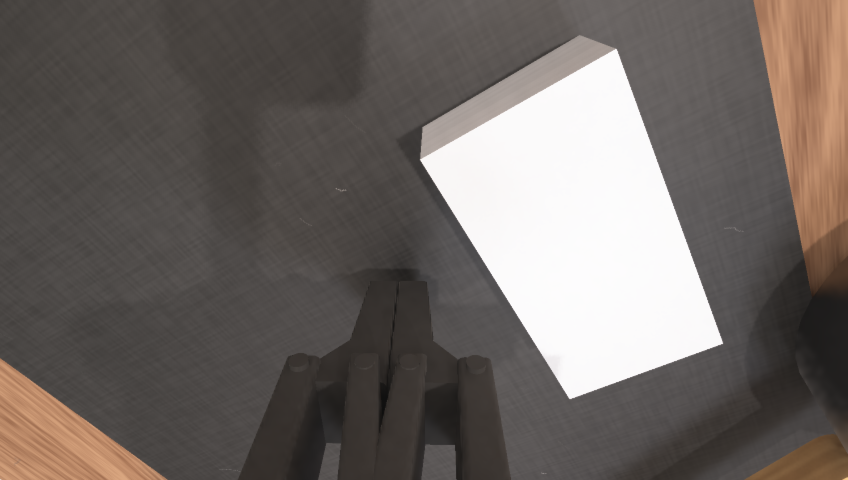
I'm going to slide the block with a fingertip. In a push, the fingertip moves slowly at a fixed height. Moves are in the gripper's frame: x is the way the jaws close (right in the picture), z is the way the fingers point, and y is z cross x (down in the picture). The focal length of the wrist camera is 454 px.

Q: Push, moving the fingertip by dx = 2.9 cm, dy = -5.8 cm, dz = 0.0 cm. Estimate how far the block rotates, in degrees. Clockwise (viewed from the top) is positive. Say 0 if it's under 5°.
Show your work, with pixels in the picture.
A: The push goes from [399, 309] to [510, 124].
In the picture, it goes mostly up.
The center of mass is at [574, 236]. Projected to the push's height, it's at [570, 229].
The push's line passes left of the center of mass.
Pushing up, left of the center of mass, turns it clockwise.
Answer: 38

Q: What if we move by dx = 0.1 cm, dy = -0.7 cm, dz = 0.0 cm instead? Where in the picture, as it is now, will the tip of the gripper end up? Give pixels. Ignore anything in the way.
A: [402, 292]
